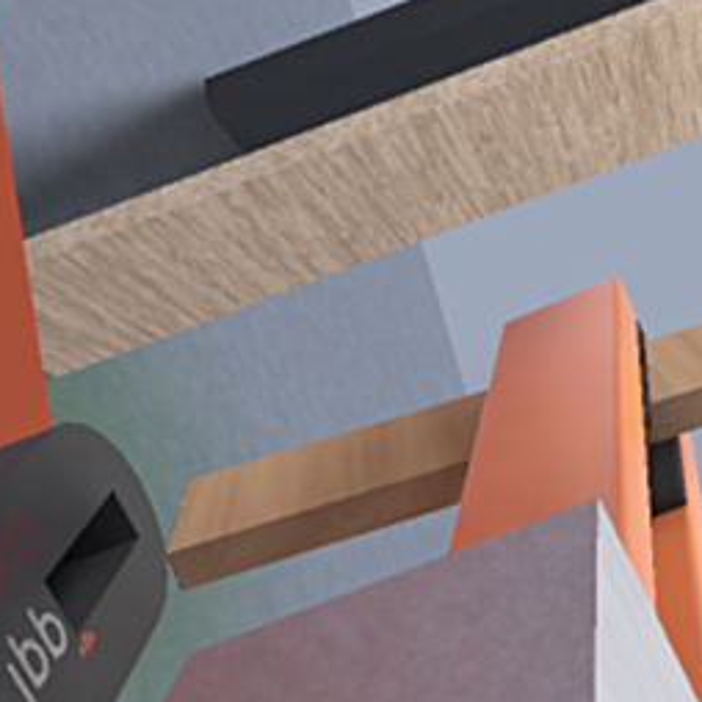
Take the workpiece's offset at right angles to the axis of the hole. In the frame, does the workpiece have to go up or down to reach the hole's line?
It has to go up in the frame.
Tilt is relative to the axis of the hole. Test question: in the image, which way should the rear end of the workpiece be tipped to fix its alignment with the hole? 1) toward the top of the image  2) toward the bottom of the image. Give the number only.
1
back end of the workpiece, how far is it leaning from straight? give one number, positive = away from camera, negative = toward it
+10°
